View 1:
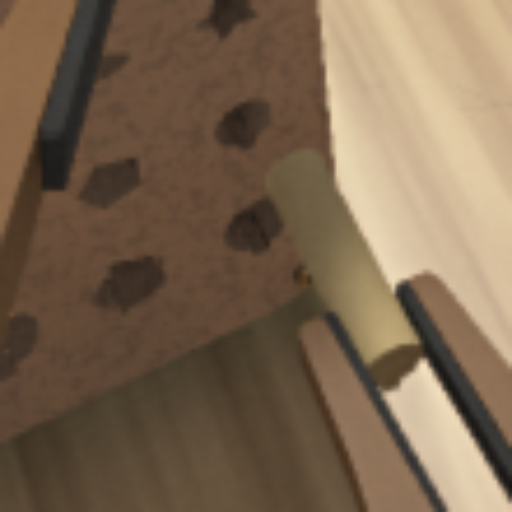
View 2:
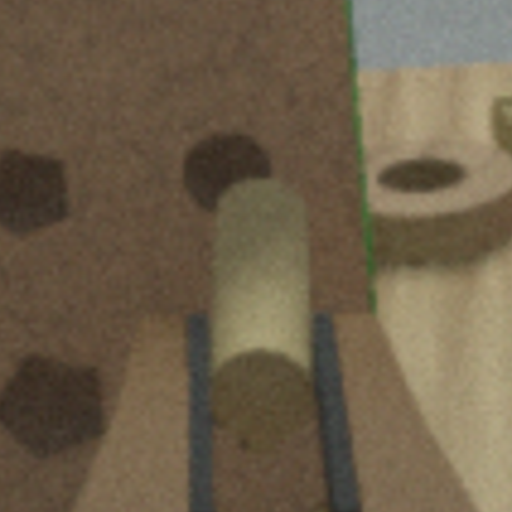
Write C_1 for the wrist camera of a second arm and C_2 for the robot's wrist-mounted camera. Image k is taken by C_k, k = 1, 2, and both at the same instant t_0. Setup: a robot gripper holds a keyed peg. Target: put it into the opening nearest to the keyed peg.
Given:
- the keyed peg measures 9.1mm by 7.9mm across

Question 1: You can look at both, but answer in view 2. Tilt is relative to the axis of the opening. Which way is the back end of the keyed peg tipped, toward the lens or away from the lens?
Away from the lens
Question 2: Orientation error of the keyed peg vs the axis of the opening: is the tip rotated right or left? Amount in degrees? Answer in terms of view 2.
right, 2 deg
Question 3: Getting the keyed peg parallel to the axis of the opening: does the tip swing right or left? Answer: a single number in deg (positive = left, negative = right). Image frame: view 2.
+2
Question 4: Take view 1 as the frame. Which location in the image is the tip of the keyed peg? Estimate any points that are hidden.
[293, 171]
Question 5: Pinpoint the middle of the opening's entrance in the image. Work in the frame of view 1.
[243, 123]
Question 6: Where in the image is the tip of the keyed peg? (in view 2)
[260, 219]
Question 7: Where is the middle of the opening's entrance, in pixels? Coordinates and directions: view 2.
[227, 174]
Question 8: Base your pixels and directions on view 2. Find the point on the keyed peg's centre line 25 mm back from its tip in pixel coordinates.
[261, 367]
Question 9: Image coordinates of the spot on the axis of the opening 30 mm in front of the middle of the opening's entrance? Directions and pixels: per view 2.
[235, 320]
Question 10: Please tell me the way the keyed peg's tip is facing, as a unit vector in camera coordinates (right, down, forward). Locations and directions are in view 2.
[0.02, -0.29, 0.96]
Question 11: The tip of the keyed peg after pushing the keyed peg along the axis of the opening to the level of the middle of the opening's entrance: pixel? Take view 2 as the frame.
[257, 178]
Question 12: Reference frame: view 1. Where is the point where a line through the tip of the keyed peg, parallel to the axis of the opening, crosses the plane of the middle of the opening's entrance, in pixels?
[263, 118]
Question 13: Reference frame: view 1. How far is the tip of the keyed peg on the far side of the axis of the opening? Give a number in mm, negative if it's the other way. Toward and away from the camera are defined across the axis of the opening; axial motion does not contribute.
+1
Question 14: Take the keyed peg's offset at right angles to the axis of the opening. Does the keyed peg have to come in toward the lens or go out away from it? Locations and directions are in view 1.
in
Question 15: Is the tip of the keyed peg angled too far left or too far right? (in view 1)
Too far right
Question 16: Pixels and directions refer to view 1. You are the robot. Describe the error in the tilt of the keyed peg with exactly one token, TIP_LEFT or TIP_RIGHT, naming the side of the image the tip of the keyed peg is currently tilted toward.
TIP_RIGHT
